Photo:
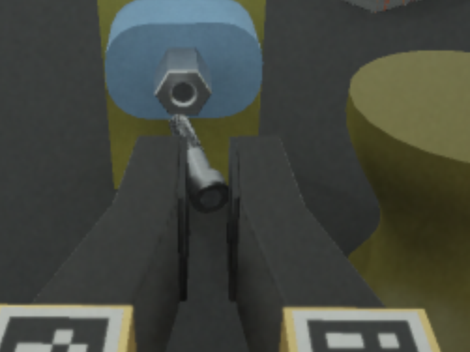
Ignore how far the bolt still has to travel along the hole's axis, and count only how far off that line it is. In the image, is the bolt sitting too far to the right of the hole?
No

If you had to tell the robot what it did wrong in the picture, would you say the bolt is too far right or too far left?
I'd say it's too far left.

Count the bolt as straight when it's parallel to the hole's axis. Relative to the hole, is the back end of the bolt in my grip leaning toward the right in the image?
Yes

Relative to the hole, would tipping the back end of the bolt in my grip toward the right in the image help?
No

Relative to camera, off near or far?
Far
